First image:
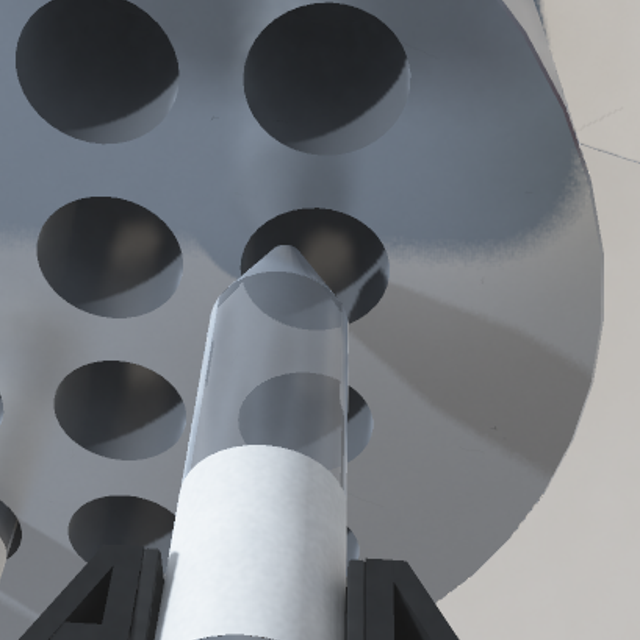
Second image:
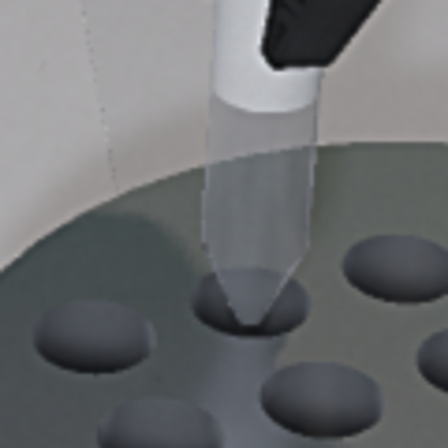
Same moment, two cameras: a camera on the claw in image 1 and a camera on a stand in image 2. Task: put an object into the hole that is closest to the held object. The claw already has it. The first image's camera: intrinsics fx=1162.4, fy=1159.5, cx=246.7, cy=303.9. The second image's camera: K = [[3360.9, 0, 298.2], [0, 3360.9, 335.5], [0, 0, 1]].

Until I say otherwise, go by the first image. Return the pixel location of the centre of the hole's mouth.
(314, 271)
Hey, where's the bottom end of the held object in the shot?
(285, 257)
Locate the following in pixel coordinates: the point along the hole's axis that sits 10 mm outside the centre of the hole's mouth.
(312, 312)
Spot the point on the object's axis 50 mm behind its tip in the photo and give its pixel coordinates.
(262, 511)
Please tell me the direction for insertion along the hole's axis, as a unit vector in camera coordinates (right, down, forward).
[0.08, -0.59, 0.80]
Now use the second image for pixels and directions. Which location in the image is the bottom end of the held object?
(249, 317)
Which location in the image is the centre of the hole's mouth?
(250, 301)
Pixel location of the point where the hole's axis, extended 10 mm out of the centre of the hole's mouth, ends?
(253, 256)
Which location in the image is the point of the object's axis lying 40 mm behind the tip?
(262, 128)
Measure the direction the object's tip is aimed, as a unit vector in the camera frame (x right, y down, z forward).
[-0.07, 0.80, 0.60]
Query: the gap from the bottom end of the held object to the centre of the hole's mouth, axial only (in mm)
0 mm
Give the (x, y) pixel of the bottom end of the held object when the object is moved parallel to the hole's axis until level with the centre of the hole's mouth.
(249, 318)
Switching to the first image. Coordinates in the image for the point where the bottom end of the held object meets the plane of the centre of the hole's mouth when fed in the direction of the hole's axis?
(285, 257)
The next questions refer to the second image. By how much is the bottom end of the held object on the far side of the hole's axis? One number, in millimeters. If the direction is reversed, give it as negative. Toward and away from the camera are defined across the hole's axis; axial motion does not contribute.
-5
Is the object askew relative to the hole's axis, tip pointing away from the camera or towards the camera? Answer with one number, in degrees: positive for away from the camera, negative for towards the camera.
0.0
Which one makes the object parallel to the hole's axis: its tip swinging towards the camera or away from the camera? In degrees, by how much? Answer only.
0.0°
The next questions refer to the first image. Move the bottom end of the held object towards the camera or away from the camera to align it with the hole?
away
